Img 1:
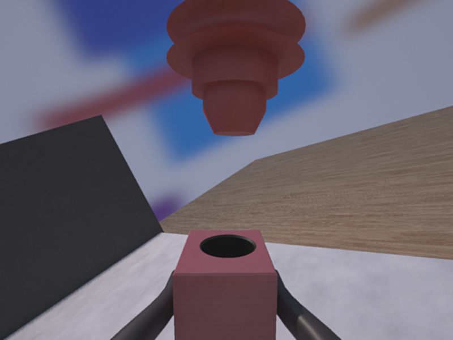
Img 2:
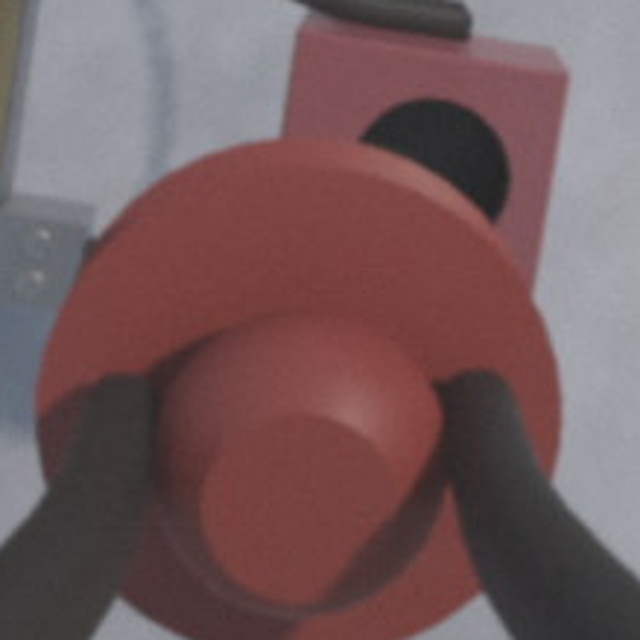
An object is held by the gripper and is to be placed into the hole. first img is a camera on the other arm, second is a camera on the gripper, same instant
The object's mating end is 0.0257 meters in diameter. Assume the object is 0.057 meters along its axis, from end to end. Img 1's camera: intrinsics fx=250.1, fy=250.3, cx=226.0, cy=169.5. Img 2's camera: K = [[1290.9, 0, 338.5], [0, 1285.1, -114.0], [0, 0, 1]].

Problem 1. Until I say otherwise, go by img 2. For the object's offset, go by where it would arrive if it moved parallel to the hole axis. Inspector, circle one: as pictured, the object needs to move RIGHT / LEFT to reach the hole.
Right
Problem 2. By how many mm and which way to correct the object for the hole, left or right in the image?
18.0 mm right
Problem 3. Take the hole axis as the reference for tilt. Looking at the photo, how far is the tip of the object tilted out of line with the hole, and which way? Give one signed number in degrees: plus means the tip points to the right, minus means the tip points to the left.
-5°
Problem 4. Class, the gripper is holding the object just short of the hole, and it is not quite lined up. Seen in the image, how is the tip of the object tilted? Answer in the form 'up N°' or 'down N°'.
up 2°
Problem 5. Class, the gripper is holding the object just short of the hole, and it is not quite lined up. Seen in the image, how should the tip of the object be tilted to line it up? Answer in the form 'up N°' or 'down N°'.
down 2°
